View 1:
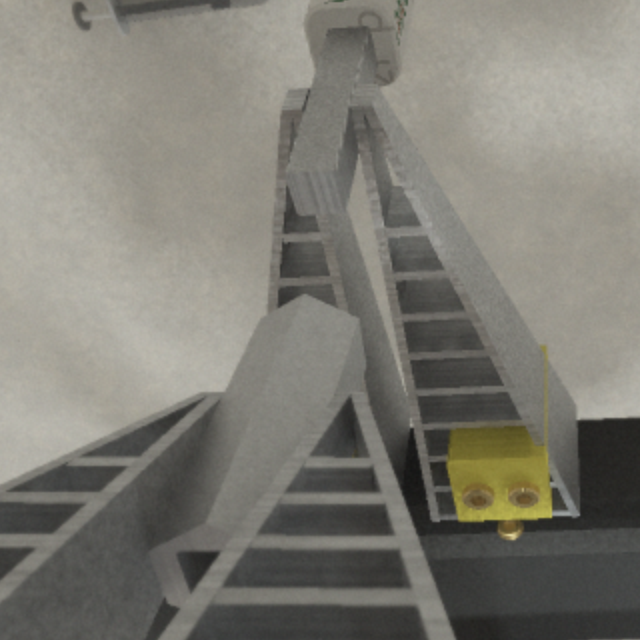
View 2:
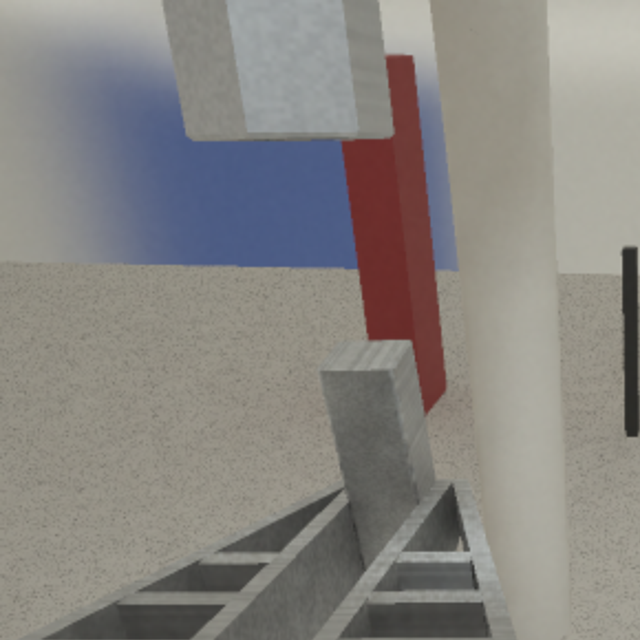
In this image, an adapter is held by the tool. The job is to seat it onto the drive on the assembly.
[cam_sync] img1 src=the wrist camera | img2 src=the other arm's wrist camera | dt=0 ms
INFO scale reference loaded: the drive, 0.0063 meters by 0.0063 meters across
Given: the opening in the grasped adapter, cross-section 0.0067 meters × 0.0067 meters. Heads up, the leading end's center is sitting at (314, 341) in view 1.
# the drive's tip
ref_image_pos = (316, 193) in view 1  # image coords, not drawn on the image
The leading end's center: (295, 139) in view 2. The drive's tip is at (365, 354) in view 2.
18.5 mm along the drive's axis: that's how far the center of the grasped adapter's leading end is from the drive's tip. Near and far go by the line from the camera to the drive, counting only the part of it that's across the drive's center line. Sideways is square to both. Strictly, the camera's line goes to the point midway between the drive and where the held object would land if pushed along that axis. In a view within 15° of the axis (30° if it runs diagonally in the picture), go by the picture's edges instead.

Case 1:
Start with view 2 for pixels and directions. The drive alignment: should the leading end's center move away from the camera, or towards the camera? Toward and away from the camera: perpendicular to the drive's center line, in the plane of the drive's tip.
Away
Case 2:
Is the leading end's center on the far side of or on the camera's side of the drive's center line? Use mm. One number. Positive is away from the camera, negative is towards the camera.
-7.1
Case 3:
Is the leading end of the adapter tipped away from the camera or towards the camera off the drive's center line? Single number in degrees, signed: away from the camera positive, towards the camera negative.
-11
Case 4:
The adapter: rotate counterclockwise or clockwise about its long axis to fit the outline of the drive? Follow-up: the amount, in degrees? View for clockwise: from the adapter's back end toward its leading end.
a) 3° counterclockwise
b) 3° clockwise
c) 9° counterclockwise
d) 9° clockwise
a
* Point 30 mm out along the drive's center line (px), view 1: (271, 371)
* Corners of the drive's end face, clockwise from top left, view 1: (283, 173), (335, 170), (347, 213), (297, 215)
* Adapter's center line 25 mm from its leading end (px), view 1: (259, 485)
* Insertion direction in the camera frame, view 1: [0.00, -0.77, 0.64]
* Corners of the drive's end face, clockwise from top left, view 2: (339, 340), (413, 340), (393, 369), (315, 370)
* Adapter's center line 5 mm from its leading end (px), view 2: (282, 57)
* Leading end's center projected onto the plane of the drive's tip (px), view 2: (349, 391)
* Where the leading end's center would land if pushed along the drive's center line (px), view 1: (336, 240)
